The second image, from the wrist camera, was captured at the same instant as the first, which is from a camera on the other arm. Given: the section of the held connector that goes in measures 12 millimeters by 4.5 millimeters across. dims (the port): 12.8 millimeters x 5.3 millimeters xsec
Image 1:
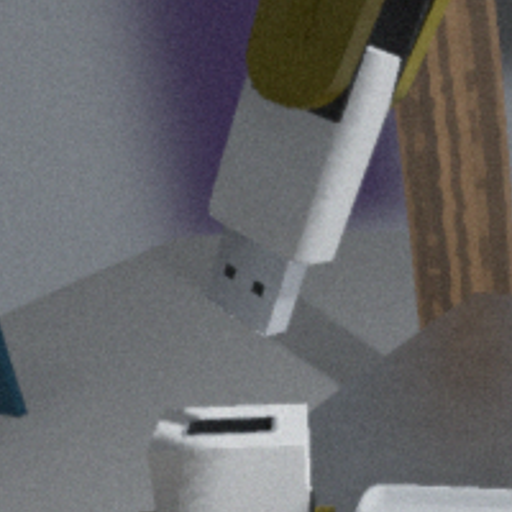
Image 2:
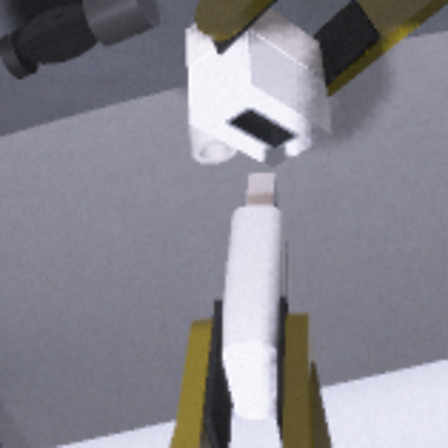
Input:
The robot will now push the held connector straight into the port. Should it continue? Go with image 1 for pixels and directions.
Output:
Not yet. Swing the held connector's back end 18.2° to the left and 10.5° further from the camera, pivoting on its tip. Roll it 36.8° anticlockwise, as seen from its back end. Move the held connector 3.3 mm to the left and 2.3 mm further from the camera. Then slide it straight in.

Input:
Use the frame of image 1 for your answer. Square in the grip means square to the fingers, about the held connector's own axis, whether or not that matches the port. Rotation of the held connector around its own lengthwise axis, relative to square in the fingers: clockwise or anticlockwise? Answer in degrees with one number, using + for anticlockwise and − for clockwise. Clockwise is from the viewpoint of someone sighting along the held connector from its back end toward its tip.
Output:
-0.7
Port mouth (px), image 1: [230, 426]
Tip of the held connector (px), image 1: [244, 314]
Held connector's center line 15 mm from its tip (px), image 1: [274, 215]
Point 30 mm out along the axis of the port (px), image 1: [213, 226]
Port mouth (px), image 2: [262, 129]
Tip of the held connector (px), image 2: [265, 199]
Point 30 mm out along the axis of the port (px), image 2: [277, 273]
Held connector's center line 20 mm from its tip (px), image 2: [260, 282]
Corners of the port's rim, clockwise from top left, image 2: [228, 122], [249, 108], [295, 135], [274, 147]
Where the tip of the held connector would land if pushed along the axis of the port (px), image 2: [257, 117]
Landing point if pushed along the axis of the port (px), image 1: [252, 430]

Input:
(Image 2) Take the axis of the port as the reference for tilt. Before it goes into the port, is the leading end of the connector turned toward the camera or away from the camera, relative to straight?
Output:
away
